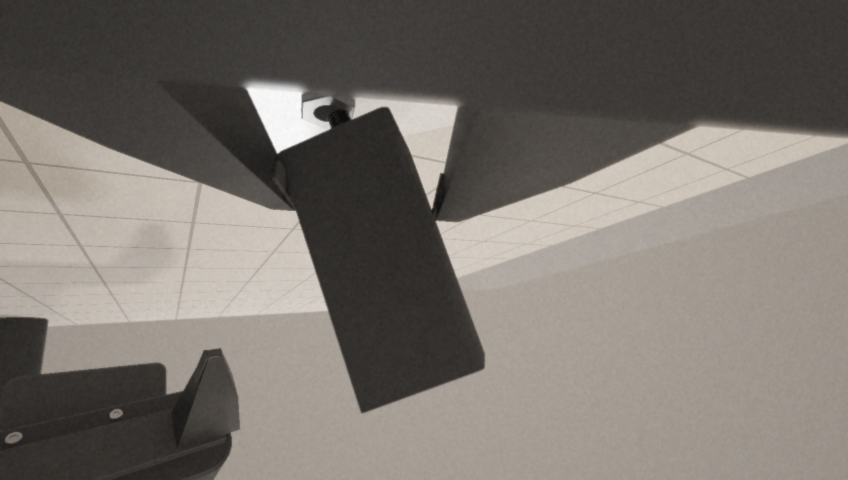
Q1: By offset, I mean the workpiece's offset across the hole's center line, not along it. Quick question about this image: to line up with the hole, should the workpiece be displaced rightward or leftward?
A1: It should be displaced leftward.
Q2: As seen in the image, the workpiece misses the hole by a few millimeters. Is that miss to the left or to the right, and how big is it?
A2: To the right, 2.6 mm
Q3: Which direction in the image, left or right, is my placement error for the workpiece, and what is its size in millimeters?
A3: Right, 2.6 mm
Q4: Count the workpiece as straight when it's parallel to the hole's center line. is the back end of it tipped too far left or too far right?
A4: right
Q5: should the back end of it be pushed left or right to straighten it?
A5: left
